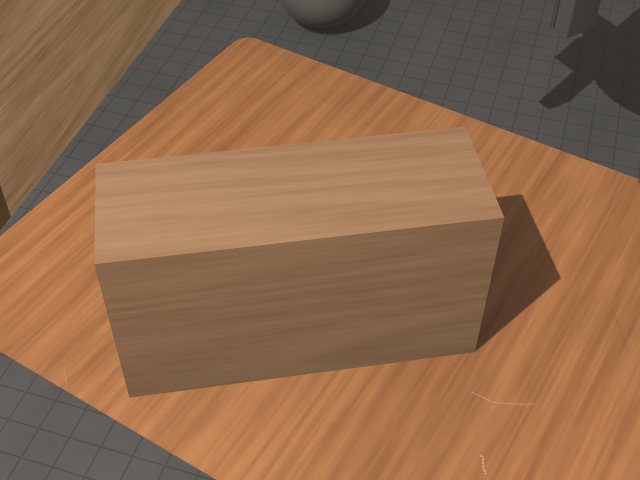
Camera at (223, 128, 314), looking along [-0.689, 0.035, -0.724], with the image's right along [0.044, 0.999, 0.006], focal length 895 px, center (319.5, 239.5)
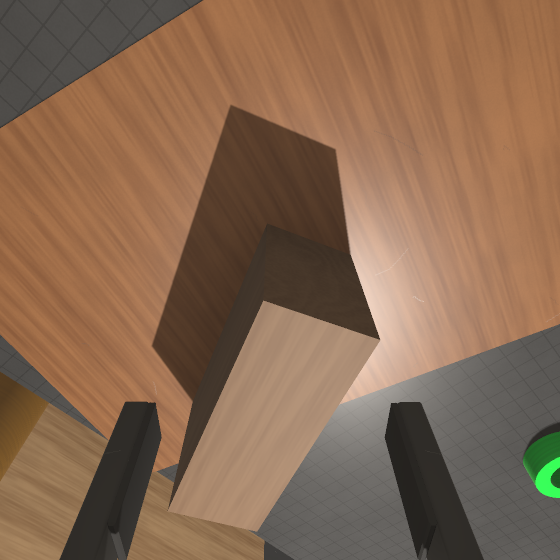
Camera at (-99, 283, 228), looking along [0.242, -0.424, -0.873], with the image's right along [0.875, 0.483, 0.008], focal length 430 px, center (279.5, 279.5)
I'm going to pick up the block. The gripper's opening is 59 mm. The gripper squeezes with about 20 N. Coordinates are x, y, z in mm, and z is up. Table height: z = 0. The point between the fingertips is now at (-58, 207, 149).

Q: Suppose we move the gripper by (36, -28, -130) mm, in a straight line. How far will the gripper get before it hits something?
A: About 72 mm

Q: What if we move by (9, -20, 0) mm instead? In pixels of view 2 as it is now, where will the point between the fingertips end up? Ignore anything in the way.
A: (269, 474)

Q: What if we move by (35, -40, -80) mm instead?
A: (298, 367)

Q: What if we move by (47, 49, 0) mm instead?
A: (547, 357)

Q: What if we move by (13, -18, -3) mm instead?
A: (283, 464)

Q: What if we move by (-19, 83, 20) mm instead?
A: (454, 76)

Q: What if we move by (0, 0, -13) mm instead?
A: (273, 384)

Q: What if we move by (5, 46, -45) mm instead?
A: (360, 217)

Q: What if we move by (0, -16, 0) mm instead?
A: (245, 456)
